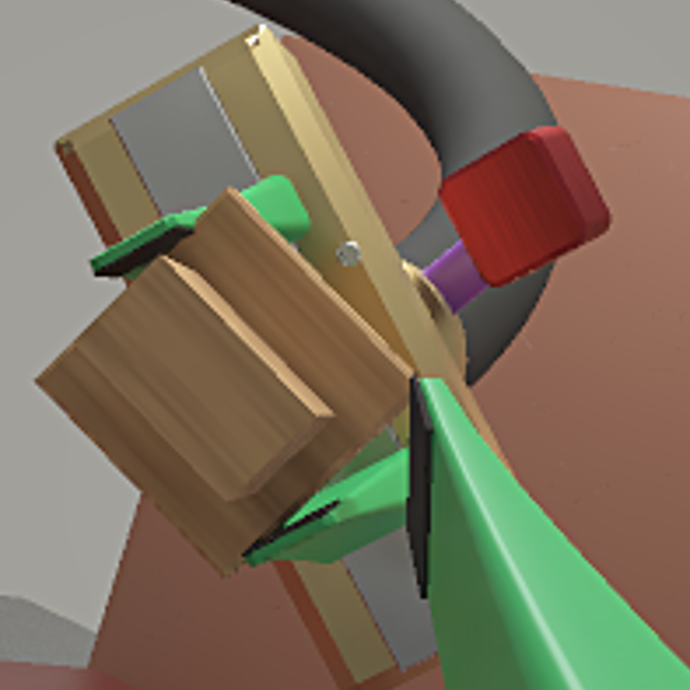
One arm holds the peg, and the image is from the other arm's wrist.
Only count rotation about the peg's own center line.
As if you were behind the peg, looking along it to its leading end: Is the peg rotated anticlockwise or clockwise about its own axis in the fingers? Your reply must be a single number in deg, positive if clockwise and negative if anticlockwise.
16
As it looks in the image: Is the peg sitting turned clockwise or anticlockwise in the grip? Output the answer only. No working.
Anticlockwise
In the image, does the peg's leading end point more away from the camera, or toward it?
Toward
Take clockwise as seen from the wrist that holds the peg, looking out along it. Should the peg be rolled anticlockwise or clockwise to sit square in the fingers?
Anticlockwise
